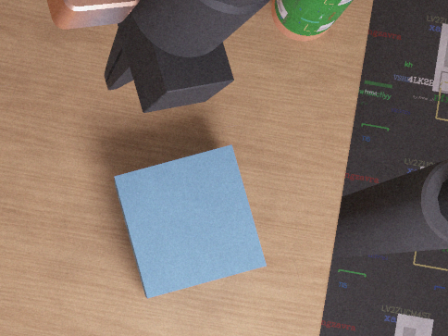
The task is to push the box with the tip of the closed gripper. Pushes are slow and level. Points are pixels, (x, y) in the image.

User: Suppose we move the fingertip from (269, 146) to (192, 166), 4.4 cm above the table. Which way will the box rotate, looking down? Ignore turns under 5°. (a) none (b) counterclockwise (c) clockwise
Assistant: b
